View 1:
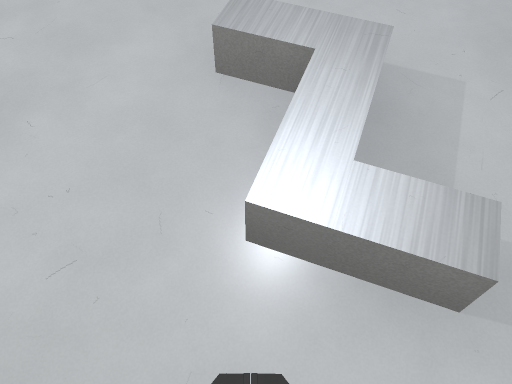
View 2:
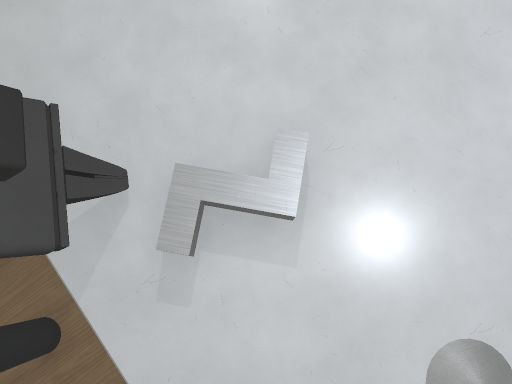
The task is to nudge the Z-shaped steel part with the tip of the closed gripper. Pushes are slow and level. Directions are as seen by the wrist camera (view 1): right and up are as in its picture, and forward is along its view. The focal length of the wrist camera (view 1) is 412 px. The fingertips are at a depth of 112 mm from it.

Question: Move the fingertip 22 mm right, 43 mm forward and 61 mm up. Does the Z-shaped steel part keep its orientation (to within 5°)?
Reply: Yes.
